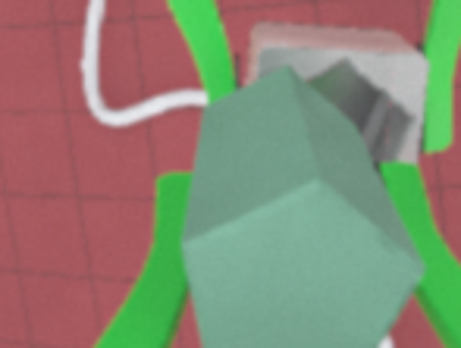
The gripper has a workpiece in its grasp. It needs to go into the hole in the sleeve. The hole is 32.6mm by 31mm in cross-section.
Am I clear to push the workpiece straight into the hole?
Not yet. Twist the workpiece 3° counterclockwise, as seen from its rear end. Move the workpiece 12 mm right and 5 mm farther from the camera. Then slide it straight in.
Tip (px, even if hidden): [275, 138]
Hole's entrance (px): [336, 137]
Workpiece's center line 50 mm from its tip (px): [287, 216]
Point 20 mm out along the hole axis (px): [348, 163]
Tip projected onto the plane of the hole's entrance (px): [275, 135]
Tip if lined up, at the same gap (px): [337, 141]
